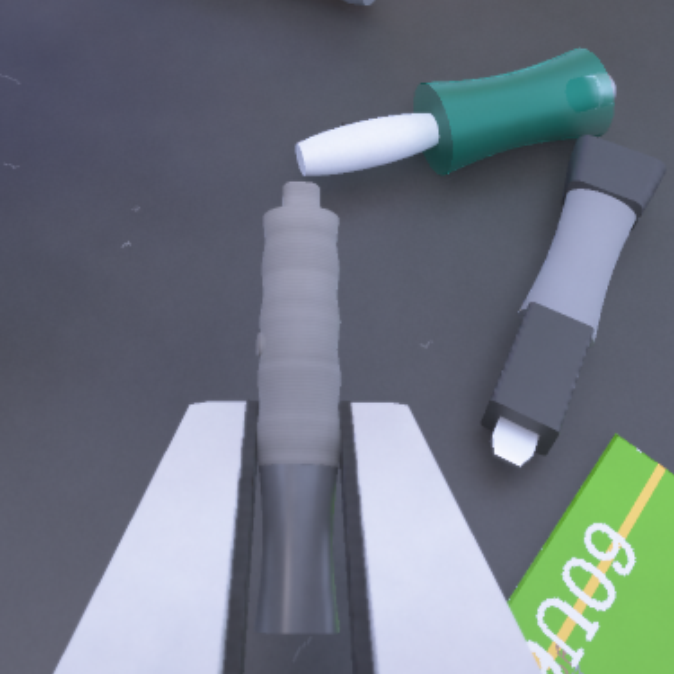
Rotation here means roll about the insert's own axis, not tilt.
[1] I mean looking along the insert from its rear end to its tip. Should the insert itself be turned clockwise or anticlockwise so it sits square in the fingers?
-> anticlockwise
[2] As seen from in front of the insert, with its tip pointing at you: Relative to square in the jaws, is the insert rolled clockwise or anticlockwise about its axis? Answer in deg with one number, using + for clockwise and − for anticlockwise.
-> -12
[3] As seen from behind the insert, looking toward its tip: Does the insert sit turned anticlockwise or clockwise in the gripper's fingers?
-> clockwise
